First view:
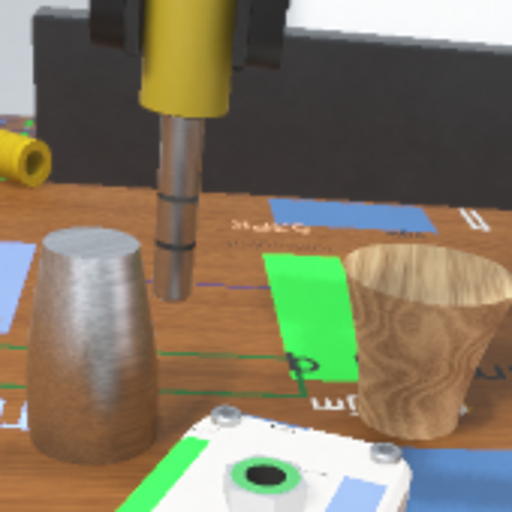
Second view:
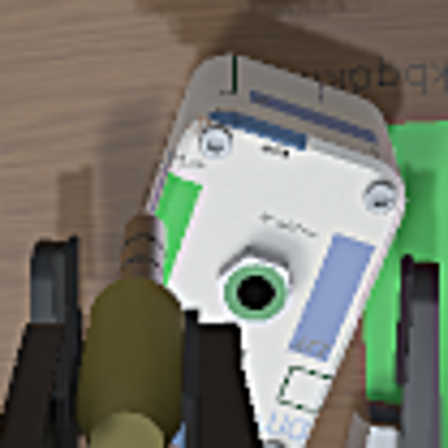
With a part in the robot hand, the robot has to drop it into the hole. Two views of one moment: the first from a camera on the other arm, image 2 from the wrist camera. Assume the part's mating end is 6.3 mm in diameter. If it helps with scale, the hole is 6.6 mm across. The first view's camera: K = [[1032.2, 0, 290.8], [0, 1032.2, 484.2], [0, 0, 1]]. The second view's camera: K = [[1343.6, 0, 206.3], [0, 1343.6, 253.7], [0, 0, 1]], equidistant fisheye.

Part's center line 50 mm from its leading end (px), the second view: [130, 399]
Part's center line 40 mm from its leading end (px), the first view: [189, 33]
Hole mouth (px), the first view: [265, 475]
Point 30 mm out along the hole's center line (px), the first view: [282, 294]
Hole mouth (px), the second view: [255, 293]
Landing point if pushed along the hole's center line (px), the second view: [154, 183]
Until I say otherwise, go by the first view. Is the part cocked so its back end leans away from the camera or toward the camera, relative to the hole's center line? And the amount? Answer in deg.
Toward, 1°
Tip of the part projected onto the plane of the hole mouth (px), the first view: [167, 409]
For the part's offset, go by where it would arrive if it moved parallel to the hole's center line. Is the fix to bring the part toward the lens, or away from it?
Toward the lens, 20 mm.
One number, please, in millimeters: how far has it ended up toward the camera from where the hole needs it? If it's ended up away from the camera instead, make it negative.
-20 mm
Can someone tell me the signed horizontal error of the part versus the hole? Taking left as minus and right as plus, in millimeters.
-17 mm
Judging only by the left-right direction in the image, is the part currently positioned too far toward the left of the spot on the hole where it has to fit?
Yes
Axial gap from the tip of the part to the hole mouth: 20 mm
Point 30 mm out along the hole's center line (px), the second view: [256, 377]
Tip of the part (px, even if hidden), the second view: [145, 230]
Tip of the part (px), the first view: [171, 297]
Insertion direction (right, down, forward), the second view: [0.03, -0.40, 0.92]
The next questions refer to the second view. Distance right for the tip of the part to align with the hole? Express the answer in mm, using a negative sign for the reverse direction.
18
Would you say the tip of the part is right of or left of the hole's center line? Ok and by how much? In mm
Left, 18 mm
